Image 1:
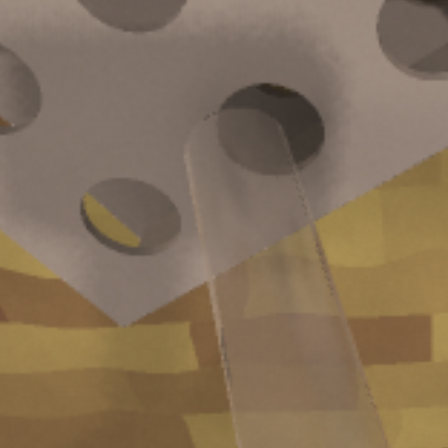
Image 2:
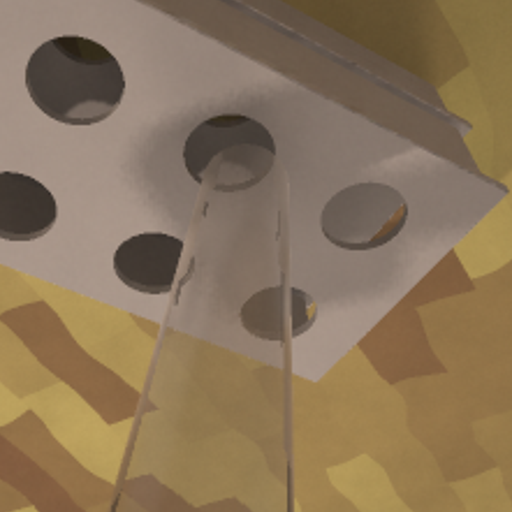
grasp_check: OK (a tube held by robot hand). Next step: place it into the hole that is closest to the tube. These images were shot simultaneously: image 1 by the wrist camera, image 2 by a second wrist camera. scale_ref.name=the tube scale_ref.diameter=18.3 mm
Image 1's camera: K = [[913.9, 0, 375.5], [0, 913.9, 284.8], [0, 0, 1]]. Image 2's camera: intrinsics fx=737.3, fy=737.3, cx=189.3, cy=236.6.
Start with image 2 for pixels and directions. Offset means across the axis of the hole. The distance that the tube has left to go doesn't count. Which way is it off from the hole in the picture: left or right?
Right
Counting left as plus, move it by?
2.9 mm
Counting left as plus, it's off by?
-2.9 mm
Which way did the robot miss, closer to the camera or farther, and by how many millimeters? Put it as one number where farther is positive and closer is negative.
+5.1 mm
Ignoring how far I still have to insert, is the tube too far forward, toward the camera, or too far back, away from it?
It's too far back.
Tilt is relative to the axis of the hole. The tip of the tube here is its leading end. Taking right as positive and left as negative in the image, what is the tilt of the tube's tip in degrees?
5.0°
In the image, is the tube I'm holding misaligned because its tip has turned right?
Yes
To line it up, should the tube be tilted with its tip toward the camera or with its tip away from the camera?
Tilt it 15.1° with its tip toward the camera.
